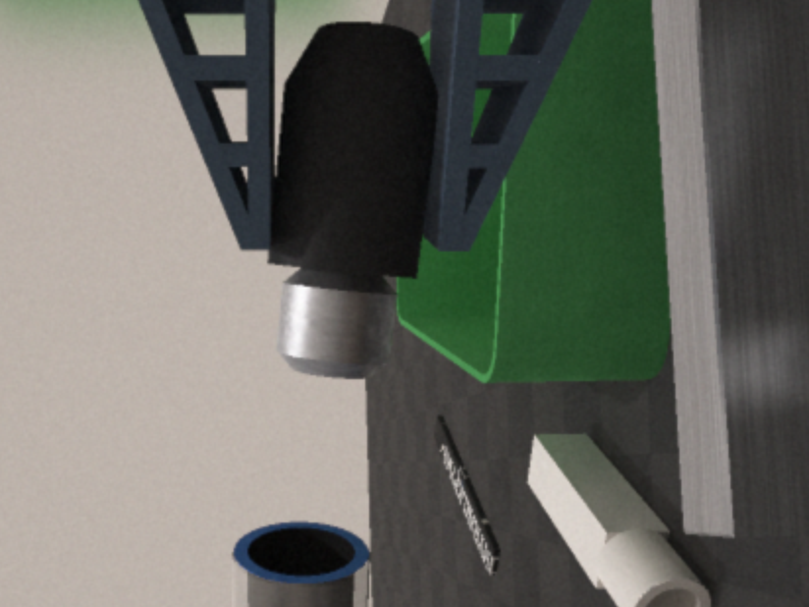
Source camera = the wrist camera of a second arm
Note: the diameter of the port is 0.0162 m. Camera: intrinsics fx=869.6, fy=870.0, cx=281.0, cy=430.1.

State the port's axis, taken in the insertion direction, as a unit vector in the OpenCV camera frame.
[0.00, 0.95, 0.32]
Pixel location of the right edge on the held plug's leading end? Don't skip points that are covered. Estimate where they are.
x=369, y=376
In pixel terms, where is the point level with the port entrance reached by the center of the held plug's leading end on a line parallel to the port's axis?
x=326, y=551
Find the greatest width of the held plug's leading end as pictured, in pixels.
79 px
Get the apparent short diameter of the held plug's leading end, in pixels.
10 px
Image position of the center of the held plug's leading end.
x=330, y=372
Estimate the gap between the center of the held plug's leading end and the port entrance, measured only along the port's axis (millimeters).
27.8 mm
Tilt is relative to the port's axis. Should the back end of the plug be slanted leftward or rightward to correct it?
It should be slanted leftward.
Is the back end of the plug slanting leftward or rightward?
It slants rightward.
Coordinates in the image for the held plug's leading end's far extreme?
x=329, y=367
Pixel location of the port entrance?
x=301, y=550
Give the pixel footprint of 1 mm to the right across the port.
6.6
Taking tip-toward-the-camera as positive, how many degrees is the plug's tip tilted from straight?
8 degrees
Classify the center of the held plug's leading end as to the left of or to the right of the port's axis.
Right
